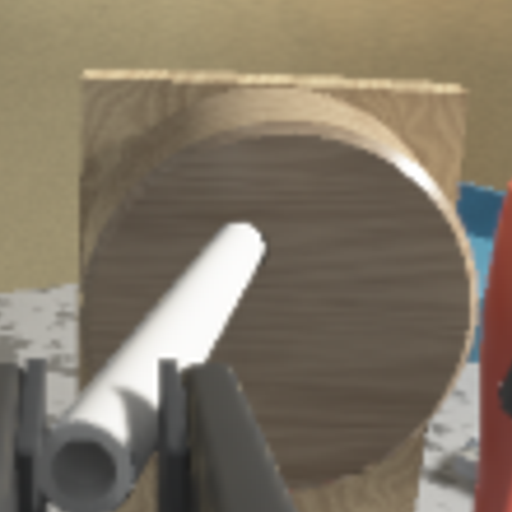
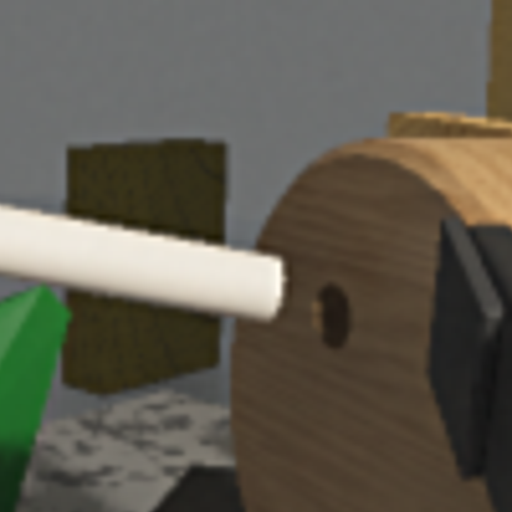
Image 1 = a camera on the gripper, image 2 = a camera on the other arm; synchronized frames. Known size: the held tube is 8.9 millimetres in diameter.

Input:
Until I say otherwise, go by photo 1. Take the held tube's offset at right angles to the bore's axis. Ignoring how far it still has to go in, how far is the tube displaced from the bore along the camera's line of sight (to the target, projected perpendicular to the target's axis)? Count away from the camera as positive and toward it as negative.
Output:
-4.2 mm

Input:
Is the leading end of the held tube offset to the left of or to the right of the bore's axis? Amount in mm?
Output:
left, 0.9 mm

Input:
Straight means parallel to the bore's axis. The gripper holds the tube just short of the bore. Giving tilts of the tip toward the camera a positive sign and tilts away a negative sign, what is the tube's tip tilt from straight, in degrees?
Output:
-14.1°

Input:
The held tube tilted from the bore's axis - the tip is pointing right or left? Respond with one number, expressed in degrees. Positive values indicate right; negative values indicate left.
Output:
+7.3

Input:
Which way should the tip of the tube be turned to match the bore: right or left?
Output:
Left
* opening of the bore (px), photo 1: (244, 250)
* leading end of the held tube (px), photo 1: (238, 247)
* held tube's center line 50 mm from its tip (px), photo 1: (205, 295)
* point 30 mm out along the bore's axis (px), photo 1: (261, 311)
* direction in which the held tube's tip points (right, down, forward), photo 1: [0.19, -0.21, 0.96]
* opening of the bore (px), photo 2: (332, 316)
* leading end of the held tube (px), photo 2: (269, 290)
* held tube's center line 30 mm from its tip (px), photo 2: (53, 251)
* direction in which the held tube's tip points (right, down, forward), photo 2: [0.95, 0.18, 0.26]
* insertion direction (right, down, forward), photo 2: [0.90, -0.03, 0.42]
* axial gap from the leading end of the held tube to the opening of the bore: 8.8 mm
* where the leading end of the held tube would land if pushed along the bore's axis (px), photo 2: (325, 286)
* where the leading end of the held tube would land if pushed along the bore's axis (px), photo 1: (233, 231)
